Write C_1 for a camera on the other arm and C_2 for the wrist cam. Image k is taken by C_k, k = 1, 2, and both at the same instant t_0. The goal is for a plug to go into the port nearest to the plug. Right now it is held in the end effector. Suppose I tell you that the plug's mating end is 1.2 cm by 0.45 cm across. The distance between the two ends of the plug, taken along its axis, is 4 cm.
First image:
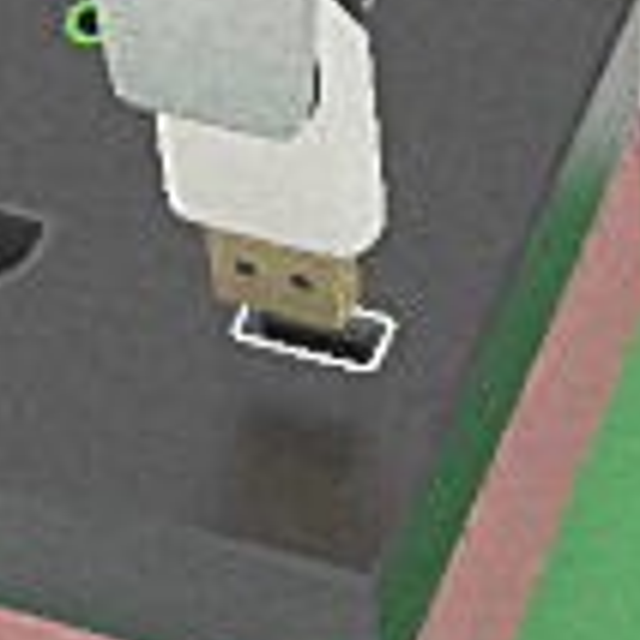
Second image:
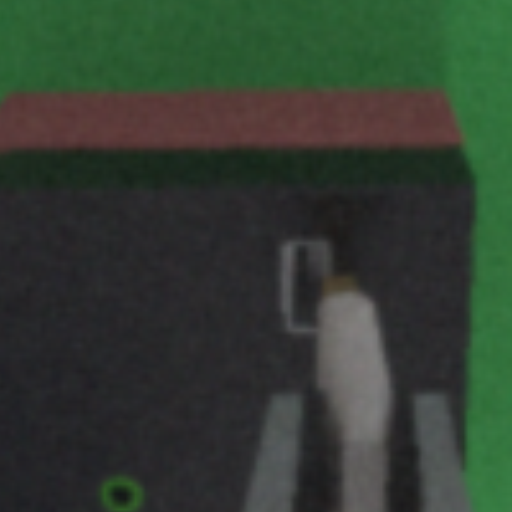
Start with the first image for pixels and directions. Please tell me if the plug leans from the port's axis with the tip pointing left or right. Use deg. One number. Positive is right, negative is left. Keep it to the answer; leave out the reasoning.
1
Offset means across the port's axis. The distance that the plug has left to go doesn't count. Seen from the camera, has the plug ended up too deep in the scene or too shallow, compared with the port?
Too shallow
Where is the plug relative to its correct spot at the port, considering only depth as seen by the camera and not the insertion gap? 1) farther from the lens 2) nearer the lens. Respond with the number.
2
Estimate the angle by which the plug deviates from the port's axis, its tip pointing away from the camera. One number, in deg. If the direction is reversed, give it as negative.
2
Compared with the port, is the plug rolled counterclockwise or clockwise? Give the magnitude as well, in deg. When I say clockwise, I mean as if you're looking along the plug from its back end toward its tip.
0°
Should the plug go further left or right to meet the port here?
right
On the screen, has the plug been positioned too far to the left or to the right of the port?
It has been positioned too far to the left.
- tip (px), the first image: (287, 296)
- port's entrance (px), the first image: (313, 328)
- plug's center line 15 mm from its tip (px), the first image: (274, 186)
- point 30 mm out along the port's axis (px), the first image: (293, 100)
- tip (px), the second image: (339, 316)
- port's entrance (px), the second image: (307, 287)
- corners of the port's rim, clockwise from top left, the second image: (287, 246), (325, 246), (326, 326), (290, 327)
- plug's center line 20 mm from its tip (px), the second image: (350, 389)
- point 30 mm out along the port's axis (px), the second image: (306, 391)
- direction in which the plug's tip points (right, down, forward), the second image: [-0.08, -0.39, 0.92]
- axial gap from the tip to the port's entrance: 9.5 mm
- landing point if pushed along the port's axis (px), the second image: (337, 287)
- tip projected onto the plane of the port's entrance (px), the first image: (294, 365)
